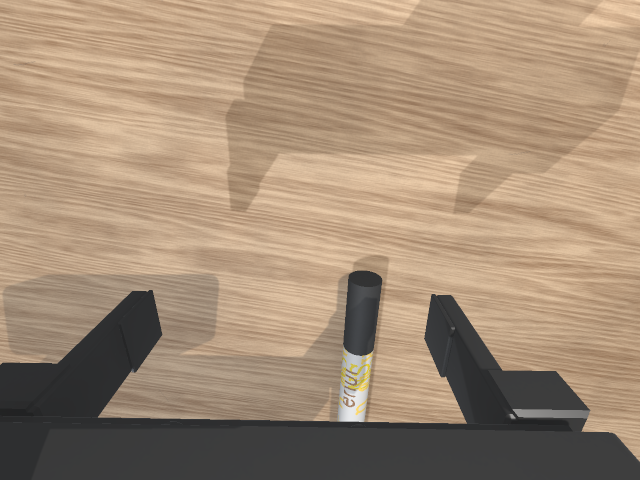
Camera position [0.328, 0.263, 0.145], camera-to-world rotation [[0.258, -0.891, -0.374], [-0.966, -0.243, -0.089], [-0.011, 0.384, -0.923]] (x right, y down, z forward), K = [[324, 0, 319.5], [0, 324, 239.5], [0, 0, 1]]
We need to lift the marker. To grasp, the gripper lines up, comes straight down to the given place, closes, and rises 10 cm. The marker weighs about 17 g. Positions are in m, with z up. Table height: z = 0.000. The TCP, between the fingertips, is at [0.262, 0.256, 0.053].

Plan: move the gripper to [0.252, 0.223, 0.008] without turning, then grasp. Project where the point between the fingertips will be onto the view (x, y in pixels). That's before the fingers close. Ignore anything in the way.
[361, 291]

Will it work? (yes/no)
yes

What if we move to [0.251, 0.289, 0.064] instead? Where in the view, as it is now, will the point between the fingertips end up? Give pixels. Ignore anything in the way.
[178, 340]

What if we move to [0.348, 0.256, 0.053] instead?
[373, 27]
